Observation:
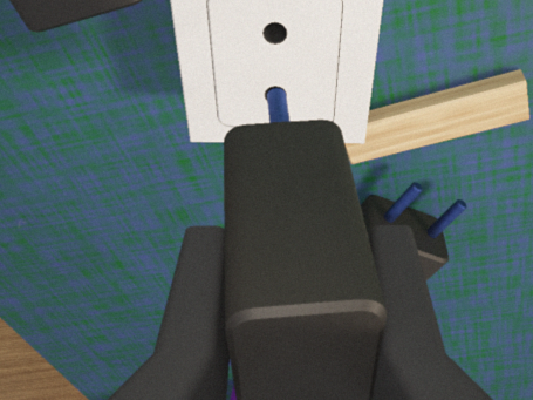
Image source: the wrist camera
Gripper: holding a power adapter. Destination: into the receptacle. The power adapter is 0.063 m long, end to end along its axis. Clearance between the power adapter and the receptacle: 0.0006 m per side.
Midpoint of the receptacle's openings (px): (275, 65)
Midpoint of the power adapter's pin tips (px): (277, 129)
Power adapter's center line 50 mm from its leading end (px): (298, 308)
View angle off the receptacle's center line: 33.2°
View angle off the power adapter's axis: 37.5°
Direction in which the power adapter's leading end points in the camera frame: [-0.08, -0.68, 0.73]
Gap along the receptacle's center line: 26 mm
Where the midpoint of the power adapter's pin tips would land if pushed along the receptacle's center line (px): (279, 65)
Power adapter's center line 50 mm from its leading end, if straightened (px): (272, 314)

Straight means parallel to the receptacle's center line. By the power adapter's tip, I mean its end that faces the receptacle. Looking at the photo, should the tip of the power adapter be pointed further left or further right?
It should be pointed further right.

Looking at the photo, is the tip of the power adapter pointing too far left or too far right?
It's pointing too far left.

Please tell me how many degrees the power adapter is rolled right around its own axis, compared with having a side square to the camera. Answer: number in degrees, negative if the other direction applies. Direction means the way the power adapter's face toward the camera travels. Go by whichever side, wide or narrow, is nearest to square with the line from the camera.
3.7

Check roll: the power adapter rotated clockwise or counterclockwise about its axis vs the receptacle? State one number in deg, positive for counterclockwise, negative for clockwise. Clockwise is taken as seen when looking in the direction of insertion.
1.4

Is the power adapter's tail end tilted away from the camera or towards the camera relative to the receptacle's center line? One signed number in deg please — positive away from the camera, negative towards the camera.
-2.0
